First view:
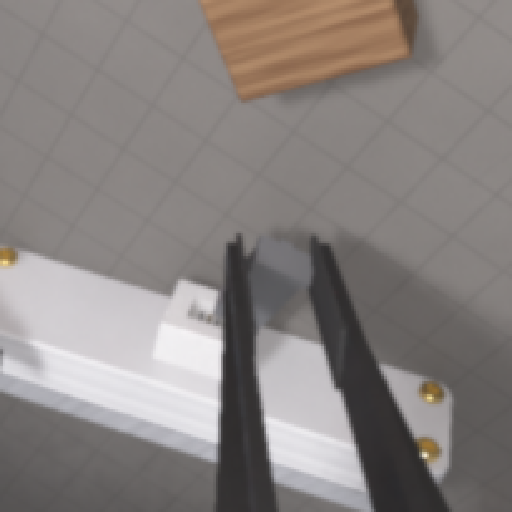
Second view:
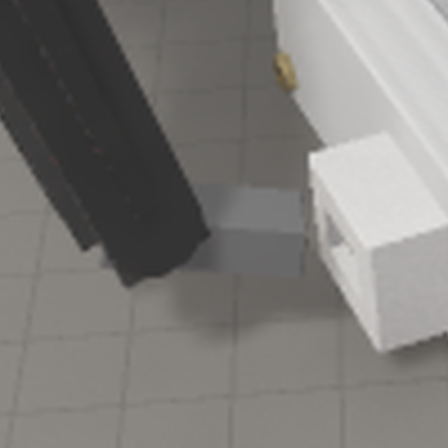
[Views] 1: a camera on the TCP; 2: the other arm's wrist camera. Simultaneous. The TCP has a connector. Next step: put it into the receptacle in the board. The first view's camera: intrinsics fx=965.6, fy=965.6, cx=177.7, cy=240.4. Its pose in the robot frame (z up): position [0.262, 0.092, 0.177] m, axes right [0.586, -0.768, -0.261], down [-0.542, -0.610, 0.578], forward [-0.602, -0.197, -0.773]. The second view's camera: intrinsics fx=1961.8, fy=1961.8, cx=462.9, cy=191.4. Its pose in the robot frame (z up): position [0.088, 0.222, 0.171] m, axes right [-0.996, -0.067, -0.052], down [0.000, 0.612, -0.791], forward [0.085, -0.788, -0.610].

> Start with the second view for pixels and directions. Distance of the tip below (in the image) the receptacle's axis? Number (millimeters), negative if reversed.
-3.8
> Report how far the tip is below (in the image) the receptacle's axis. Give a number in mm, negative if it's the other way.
-3.8
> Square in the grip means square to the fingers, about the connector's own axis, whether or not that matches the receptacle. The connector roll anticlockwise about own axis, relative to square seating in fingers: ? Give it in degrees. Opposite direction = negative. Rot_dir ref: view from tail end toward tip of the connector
-14.4
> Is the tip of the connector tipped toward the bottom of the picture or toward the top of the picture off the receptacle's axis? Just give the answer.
down
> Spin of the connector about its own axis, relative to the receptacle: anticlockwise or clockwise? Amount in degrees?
anticlockwise, 5.8°
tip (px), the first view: x=237, y=311
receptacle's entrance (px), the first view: x=214, y=314
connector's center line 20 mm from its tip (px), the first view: x=275, y=270
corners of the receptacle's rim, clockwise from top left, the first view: x=194, y=296, x=242, y=312, x=236, y=332, x=186, y=316
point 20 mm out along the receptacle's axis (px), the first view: x=232, y=248
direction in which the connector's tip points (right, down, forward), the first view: [-0.35, 0.49, 0.80]
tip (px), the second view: x=301, y=234
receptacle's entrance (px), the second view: x=342, y=253
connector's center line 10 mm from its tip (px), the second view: x=223, y=228
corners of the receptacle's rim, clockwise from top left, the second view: x=324, y=205, x=356, y=257, x=361, y=301, x=329, y=248
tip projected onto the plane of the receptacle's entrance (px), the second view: x=328, y=225
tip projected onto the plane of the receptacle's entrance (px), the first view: x=234, y=323
